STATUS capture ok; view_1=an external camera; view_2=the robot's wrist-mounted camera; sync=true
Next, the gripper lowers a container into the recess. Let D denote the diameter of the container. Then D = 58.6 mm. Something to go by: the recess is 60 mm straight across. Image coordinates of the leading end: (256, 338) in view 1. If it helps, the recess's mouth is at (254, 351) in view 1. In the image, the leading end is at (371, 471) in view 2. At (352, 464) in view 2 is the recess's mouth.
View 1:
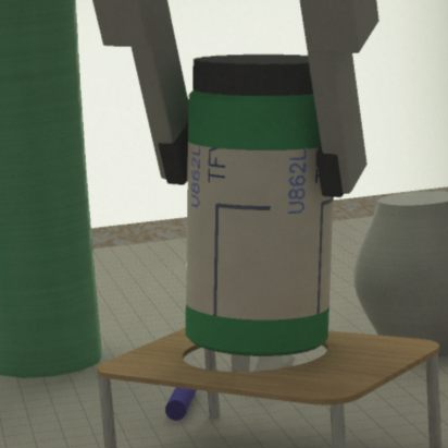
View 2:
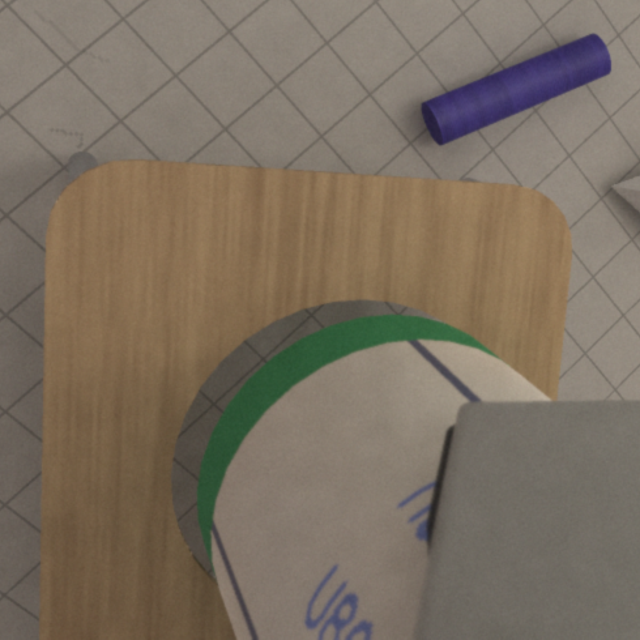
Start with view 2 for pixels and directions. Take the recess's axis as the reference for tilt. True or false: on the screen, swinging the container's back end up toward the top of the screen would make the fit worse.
False

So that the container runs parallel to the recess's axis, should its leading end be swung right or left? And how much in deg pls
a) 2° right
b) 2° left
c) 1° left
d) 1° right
a
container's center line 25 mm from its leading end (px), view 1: (257, 279)
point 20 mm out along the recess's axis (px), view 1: (251, 304)
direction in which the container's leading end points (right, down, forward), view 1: [0.01, 0.97, 0.24]
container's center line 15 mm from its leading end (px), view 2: (399, 510)
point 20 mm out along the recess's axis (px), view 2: (382, 508)
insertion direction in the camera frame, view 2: [-0.44, -0.20, 0.88]
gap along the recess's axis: 5 mm
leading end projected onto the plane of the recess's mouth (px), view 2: (365, 461)
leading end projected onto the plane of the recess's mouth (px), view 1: (256, 349)
